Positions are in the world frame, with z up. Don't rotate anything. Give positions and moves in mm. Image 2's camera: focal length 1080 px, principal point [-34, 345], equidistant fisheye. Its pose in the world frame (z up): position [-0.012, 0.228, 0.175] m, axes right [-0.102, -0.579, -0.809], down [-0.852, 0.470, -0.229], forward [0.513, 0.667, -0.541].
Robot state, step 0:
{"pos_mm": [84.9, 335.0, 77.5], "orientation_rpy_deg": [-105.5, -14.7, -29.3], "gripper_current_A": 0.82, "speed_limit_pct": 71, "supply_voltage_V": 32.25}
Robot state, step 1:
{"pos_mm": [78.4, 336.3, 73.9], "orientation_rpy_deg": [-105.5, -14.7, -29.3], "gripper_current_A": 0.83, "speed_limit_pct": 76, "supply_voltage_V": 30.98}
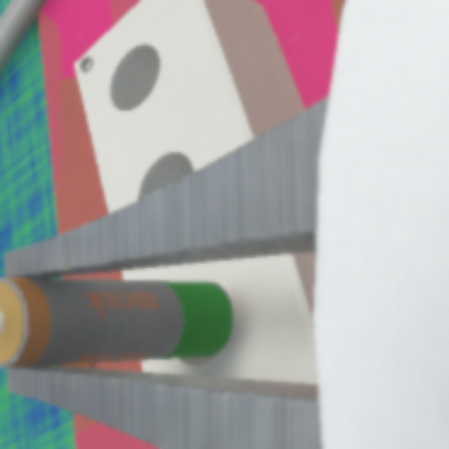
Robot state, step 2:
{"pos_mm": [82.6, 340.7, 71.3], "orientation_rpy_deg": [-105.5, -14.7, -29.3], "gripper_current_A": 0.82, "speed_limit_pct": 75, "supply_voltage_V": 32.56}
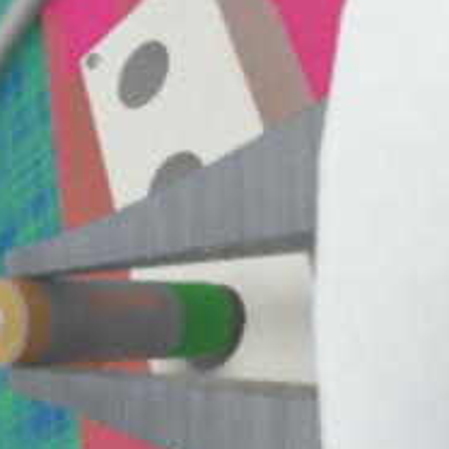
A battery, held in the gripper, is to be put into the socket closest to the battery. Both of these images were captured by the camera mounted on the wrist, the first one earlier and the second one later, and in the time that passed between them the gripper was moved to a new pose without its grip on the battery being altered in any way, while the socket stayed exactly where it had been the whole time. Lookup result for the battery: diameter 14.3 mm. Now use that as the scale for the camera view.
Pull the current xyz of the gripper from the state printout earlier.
[82.6, 340.7, 71.3]
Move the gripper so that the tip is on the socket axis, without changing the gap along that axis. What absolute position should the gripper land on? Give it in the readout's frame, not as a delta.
[82.1, 341.6, 71.3]
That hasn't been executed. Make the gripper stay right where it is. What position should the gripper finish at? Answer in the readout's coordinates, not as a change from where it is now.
[82.6, 340.7, 71.3]
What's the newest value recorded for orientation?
[-105.5, -14.7, -29.3]
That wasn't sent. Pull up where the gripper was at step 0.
[84.9, 335.0, 77.5]
